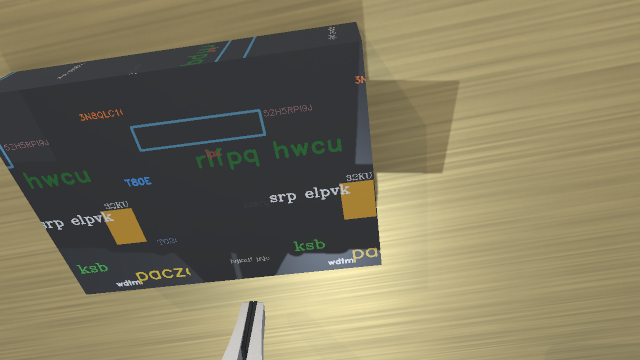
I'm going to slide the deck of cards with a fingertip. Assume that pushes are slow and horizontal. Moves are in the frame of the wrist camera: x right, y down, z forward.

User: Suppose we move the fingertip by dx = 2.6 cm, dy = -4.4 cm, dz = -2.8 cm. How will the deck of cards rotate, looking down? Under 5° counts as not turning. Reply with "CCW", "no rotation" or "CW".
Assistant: CCW

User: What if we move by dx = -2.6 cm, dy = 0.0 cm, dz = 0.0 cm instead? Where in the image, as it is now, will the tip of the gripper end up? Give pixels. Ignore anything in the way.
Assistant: (173, 307)

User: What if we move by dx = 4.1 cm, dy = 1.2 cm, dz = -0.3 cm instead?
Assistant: (382, 347)

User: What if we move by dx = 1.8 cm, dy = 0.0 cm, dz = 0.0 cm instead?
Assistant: (310, 307)
